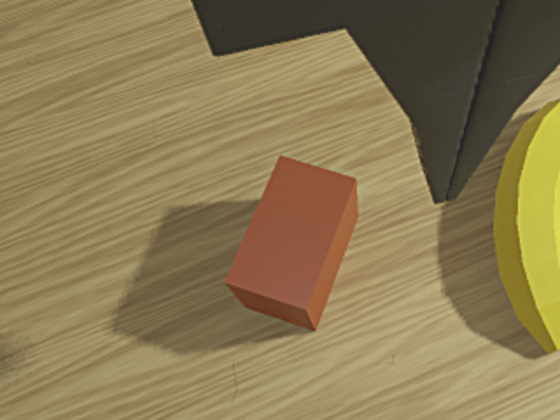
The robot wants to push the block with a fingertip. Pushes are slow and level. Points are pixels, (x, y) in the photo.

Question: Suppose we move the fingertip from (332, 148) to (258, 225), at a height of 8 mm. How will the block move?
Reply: It slides, and turns counterclockwise by about 40° (seen from above).
